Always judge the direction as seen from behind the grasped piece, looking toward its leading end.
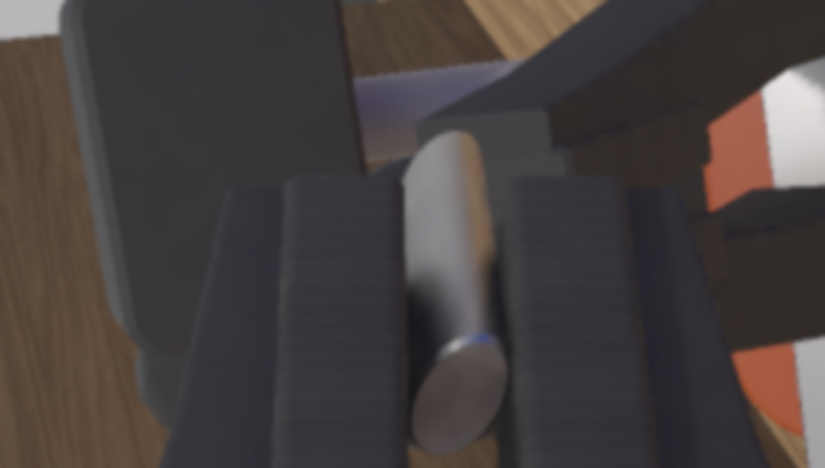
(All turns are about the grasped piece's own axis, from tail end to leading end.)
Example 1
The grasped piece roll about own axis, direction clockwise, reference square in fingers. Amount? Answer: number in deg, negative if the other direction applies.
24
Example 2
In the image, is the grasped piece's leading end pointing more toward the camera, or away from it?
away
